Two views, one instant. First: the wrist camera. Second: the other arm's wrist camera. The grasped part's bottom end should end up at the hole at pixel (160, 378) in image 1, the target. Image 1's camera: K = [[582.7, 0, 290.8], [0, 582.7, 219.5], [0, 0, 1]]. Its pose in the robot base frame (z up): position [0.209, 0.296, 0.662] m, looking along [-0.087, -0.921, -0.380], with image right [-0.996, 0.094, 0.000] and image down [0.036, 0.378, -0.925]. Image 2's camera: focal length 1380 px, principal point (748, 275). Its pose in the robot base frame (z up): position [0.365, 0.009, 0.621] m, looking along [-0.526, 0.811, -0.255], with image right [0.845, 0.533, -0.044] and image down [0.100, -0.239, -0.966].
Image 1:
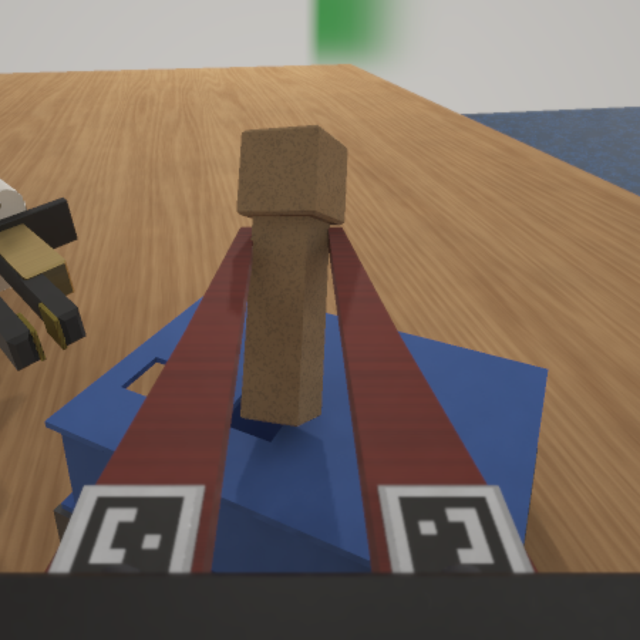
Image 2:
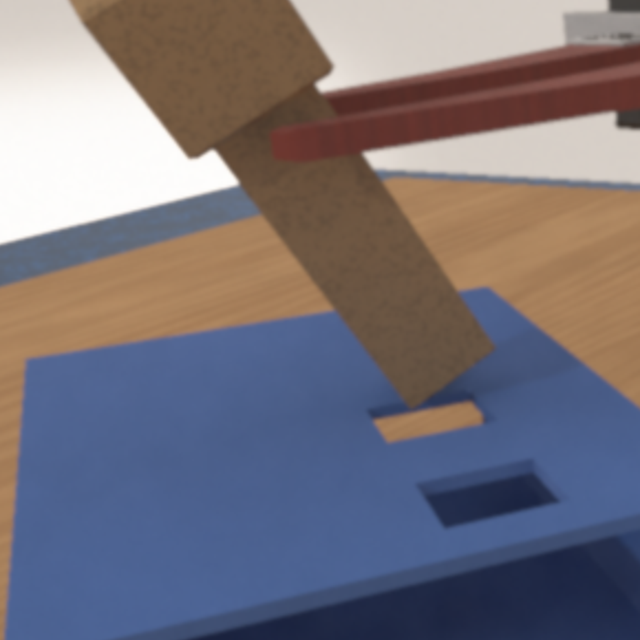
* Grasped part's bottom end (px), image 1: (281, 417)
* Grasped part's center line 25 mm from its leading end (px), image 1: (286, 326)
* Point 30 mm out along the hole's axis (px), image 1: (152, 297)
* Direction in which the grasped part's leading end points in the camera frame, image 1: [-0.05, 0.99, -0.12]
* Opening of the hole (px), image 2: (491, 491)
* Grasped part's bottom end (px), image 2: (438, 359)
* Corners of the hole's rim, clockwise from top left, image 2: (414, 483), (532, 458), (570, 500), (444, 528)
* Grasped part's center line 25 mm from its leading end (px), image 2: (359, 250)
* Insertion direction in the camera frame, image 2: [0.04, 0.97, 0.26]
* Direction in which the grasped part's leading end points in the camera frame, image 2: [0.38, 0.73, 0.56]
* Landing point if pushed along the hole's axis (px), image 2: (442, 392)
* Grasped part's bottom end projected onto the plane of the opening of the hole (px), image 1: (281, 433)

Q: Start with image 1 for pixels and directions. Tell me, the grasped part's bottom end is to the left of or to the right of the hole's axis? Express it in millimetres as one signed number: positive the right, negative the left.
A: +35.0

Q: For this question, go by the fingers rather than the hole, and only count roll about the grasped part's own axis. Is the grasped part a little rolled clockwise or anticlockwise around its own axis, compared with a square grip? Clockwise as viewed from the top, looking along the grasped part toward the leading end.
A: Clockwise

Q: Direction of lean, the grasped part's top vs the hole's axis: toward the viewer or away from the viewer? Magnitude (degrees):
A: 29° away

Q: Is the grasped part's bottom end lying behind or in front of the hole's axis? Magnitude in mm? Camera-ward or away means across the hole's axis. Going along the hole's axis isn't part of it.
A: 30.2 mm in front

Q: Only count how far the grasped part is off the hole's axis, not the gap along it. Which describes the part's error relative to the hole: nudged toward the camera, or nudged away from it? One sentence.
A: It's nudged toward the camera.

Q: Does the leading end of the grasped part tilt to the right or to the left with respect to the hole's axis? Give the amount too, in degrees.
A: 7° left
